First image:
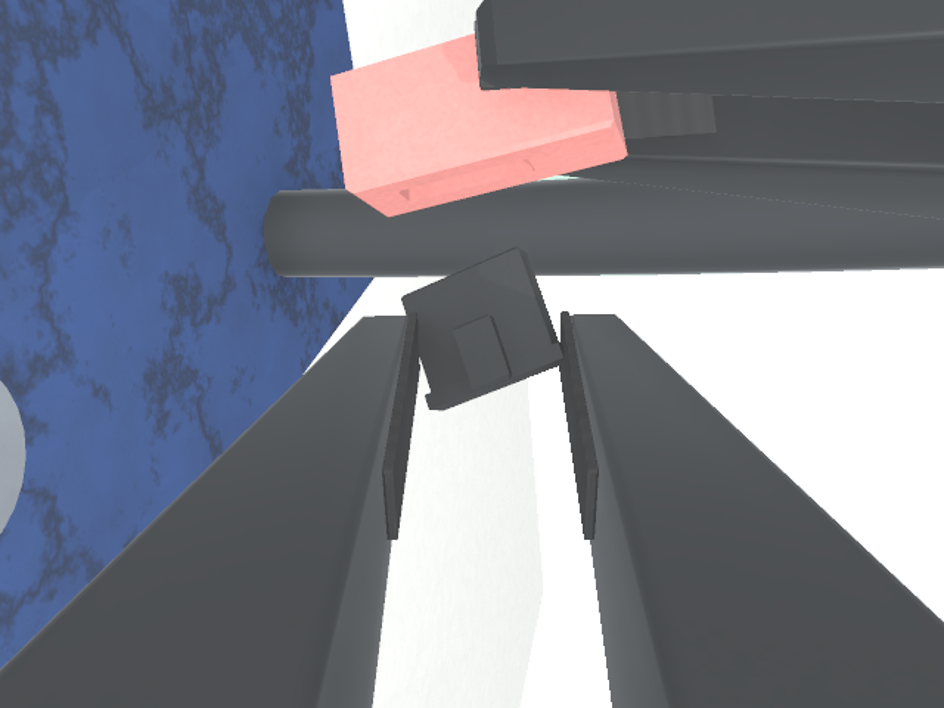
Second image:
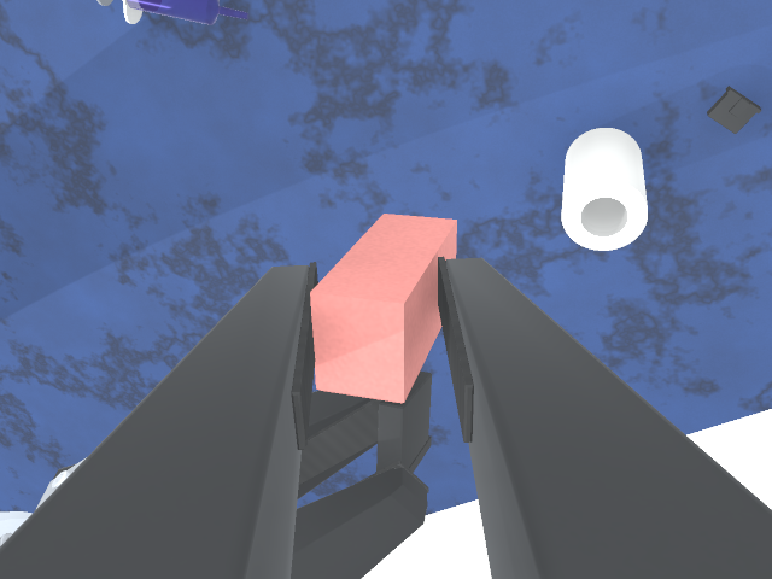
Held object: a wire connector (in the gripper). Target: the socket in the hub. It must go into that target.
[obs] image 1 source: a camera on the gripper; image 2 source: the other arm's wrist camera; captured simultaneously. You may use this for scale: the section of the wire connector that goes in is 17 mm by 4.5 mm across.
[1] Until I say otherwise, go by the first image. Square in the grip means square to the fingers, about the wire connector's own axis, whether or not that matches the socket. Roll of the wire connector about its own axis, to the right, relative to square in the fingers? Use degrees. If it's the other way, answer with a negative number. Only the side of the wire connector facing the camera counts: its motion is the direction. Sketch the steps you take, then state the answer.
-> Across its leading end, its midline runs from [406, 299] to [522, 248]
Square in the fingers, that would run from [400, 294] to [525, 254]
So it's rolled about 20° to the left
=> -20
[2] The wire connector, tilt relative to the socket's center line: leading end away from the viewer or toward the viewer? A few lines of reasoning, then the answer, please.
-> If it were straight, the wire connector would be seen about 76° from end-on
It's seen about 74° from end-on
Its back end leans 76 - 74 = 2° toward the viewer, so its leading end points away from the viewer
=> away
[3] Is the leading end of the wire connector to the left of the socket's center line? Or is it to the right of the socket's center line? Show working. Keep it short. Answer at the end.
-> Leading end at [463, 274], socket at [466, 181]
Gap along the axis ≈ 11.7 mm
Pushed straight in, it lands at [449, 188]
Its miss has a component of 17.5 px to the left
Scale that way ≈ 7.68 px/mm
Offset = 17.5 / 7.68 = 2.3 mm
=> left
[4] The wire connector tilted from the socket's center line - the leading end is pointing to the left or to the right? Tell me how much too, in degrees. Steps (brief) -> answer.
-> Leading end at [463, 274]
10 mm back along its center line: [487, 346]
If it were straight, that would be at [474, 349]
The difference has a component of 13.1 px to the right
At about 7.87 px/mm, that's 13.1 / 7.87 = 1.7 mm
Its back end leans asin(1.7 / 10) = 10° that way, so its leading end points to the left
=> 10° left
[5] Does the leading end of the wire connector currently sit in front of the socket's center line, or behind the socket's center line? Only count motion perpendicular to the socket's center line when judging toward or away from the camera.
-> behind
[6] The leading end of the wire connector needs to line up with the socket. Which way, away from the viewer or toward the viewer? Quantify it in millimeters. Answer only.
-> 1.7 mm toward
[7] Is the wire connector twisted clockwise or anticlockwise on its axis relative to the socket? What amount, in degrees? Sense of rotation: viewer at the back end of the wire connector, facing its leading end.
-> 3° anticlockwise
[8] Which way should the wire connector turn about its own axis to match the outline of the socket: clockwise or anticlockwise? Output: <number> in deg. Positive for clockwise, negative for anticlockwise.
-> 3
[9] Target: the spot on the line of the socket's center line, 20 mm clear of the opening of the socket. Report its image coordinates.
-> [490, 331]
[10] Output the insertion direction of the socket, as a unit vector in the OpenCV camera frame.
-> [-0.15, -0.98, 0.16]
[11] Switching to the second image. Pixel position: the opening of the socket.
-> [396, 334]
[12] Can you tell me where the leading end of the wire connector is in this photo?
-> [406, 386]
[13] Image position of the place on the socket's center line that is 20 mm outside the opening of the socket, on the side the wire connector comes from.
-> [397, 433]
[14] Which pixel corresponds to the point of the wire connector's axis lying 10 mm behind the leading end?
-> [404, 438]
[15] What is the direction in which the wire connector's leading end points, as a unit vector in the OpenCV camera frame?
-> [0.03, -0.97, -0.26]
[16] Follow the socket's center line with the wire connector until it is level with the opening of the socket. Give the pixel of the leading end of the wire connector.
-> [406, 327]
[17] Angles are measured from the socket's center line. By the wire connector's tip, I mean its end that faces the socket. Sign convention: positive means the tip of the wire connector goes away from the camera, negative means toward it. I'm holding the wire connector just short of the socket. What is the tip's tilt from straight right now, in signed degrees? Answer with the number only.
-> 10
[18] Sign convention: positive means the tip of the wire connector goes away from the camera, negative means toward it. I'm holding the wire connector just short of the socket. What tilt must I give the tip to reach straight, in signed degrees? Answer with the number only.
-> -10
